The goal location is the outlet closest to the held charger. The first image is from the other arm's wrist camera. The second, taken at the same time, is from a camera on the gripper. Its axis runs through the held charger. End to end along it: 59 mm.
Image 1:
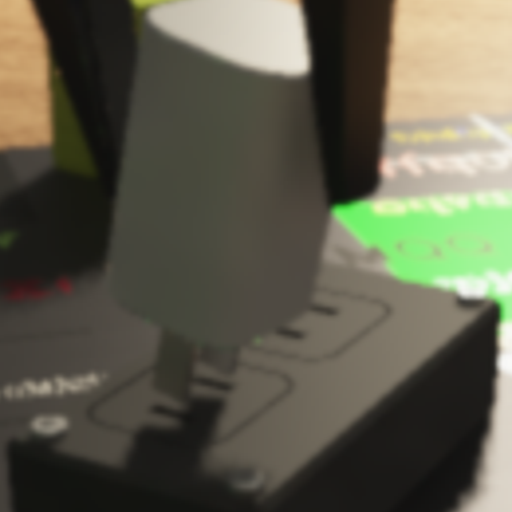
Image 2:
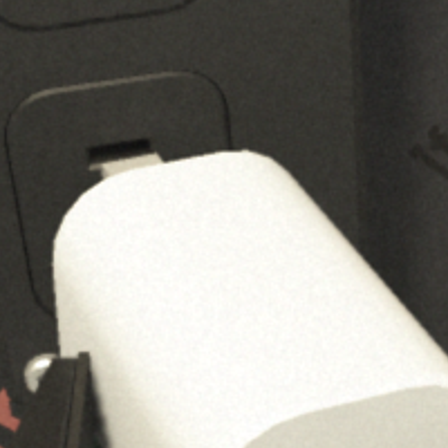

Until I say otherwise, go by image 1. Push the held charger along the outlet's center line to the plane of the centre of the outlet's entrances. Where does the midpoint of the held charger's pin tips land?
(193, 397)
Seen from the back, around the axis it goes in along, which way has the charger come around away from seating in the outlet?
Clockwise
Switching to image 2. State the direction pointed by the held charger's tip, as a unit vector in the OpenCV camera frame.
[-0.37, -0.56, 0.74]
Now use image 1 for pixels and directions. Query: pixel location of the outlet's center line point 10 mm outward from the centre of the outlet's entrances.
(191, 340)
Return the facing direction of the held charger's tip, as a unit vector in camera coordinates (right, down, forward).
[-0.21, 0.83, 0.52]
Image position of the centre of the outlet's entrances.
(192, 397)
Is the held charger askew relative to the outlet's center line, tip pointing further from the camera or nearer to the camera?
Further
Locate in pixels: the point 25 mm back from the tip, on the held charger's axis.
(219, 244)
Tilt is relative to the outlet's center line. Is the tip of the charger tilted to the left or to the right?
The tip is tilted to the left.
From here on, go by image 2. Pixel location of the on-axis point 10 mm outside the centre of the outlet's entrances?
(138, 248)
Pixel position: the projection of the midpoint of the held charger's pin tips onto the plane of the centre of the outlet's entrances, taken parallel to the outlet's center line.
(128, 201)
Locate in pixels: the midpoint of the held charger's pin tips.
(130, 213)
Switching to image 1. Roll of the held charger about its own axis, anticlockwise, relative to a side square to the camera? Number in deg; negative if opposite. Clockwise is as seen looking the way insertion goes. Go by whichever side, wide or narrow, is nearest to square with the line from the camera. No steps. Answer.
-31.1
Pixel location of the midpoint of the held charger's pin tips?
(193, 382)
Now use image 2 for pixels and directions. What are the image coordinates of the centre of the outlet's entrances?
(127, 202)
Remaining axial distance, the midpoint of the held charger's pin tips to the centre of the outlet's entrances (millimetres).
3 mm
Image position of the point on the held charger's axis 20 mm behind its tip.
(193, 304)
